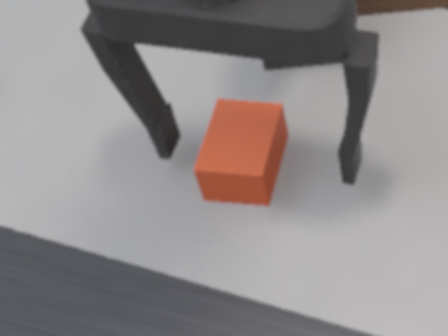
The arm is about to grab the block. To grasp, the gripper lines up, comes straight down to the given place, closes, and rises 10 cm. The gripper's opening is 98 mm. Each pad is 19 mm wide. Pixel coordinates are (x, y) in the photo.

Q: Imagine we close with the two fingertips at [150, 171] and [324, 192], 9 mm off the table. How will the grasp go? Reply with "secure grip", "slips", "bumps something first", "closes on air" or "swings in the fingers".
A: secure grip
